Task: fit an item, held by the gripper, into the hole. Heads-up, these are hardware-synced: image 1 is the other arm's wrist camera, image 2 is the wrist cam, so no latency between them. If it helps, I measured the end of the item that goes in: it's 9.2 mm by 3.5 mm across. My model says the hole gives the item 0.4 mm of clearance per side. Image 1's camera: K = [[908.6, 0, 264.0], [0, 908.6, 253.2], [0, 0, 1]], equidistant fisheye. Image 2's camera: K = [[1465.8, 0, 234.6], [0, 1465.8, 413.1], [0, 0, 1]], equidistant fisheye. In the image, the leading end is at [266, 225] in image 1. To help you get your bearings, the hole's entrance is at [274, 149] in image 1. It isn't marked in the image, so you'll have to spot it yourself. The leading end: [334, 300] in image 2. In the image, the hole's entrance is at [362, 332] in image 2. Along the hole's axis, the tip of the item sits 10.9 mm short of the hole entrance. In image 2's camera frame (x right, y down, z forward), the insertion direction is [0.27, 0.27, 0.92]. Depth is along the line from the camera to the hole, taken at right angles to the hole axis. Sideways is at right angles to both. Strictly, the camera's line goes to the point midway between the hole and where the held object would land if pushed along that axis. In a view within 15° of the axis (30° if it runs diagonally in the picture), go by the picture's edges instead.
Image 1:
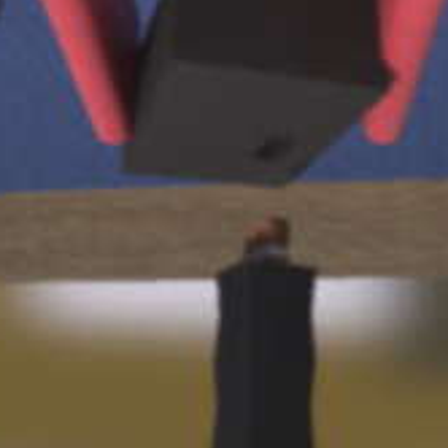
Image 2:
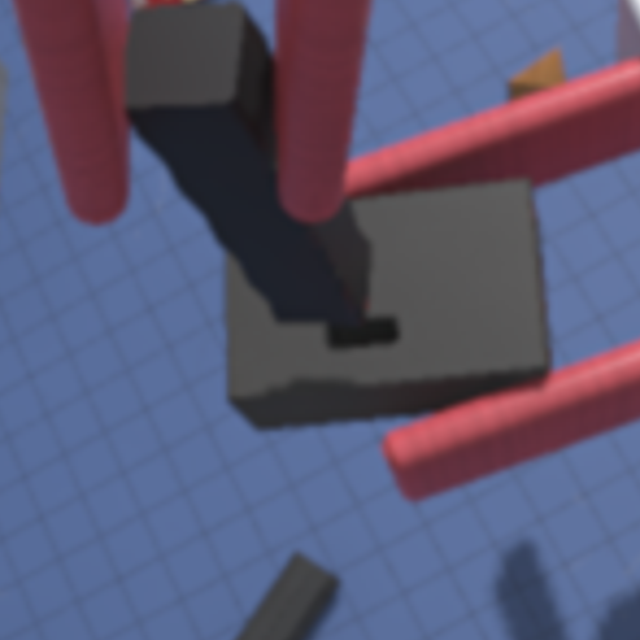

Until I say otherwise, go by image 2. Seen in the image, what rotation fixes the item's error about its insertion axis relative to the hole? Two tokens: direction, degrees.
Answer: anticlockwise 7.4
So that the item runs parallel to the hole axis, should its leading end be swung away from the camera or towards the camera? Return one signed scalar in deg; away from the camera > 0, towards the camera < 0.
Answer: 0.0
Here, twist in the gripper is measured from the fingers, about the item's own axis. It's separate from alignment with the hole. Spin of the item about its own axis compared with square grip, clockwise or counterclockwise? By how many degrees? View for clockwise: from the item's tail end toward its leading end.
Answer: Clockwise, 7.5 deg
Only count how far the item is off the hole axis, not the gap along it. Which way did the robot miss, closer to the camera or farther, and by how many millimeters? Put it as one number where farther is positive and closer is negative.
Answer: +1.2 mm
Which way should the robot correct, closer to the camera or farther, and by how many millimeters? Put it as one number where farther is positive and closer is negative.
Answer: -1.2 mm
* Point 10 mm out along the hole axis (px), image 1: [273, 217]
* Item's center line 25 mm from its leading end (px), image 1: [262, 405]
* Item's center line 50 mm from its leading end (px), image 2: [221, 117]
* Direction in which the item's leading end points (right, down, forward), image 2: [0.27, 0.27, 0.92]
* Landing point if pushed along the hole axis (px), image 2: [352, 329]
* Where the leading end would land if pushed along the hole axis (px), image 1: [267, 151]
